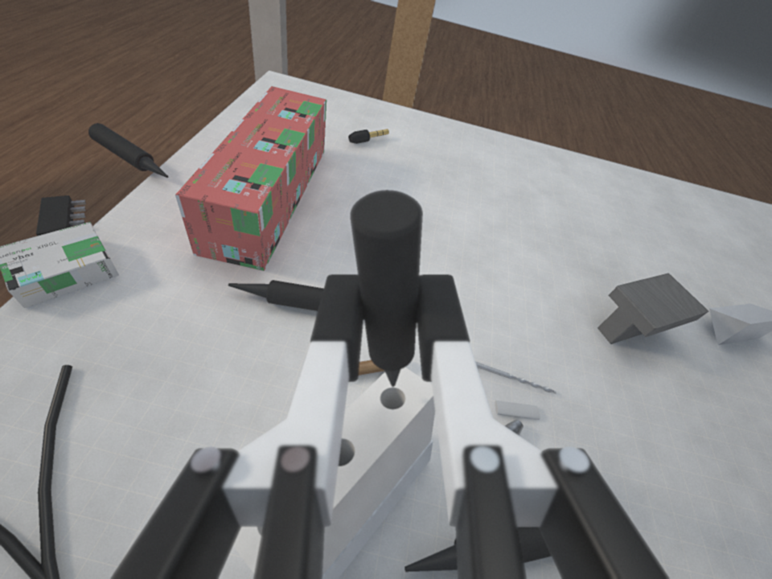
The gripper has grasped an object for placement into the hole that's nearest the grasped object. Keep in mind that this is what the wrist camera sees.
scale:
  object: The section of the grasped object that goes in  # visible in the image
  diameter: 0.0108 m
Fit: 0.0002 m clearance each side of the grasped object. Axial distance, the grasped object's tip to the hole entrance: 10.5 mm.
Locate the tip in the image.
(393, 384)

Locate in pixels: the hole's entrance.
(392, 398)

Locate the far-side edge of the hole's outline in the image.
(392, 387)

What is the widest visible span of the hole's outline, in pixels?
26

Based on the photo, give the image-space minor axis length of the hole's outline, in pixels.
22

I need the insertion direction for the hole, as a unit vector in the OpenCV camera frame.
[0.00, 0.75, 0.66]

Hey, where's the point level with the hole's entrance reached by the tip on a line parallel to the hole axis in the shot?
(393, 398)

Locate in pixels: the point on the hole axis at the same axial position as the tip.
(392, 384)

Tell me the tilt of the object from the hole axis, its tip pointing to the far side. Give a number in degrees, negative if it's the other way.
10

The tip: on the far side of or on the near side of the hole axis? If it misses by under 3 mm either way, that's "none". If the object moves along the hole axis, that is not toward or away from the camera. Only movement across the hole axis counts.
none

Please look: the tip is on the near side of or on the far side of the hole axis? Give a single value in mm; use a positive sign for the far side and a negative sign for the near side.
-0.1

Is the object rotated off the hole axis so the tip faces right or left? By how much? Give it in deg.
1° right

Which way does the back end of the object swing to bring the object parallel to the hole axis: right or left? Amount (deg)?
1° right

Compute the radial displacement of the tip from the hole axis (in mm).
0.2
